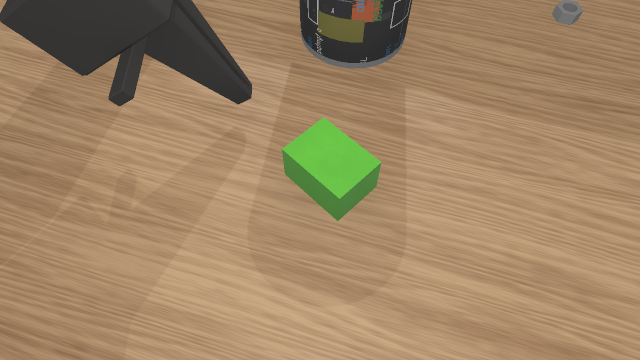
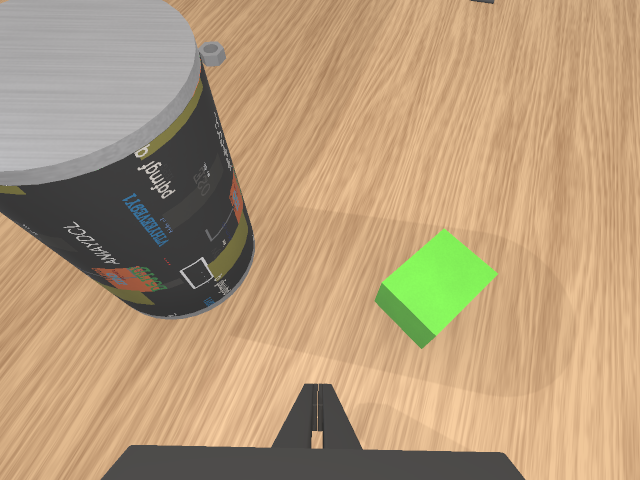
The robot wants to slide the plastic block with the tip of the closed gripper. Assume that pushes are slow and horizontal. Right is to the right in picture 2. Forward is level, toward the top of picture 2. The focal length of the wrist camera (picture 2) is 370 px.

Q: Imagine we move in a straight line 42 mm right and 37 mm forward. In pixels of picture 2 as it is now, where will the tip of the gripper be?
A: (411, 306)

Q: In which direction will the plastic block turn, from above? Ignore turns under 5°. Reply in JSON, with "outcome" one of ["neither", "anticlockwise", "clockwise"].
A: {"outcome": "neither"}

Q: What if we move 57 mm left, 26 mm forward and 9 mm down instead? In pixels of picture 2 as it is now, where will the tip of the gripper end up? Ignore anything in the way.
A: (192, 335)
